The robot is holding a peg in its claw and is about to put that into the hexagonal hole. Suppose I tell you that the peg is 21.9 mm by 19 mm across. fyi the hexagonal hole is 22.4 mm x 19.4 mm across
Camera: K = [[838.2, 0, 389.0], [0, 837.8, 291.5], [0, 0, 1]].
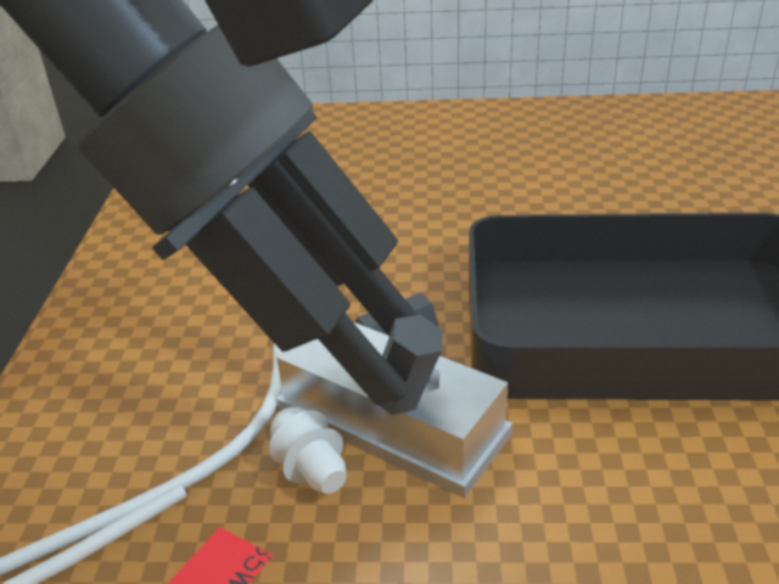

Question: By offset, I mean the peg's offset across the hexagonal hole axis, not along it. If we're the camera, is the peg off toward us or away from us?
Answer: toward us

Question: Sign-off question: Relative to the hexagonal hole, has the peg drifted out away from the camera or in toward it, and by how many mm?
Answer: In toward the camera, 13 mm

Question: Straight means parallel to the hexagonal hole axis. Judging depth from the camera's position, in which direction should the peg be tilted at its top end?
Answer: Away from the camera's position

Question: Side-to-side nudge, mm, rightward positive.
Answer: 10 mm

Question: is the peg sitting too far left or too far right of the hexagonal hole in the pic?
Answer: too far left

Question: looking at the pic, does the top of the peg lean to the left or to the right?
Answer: right

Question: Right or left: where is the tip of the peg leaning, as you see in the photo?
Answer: left
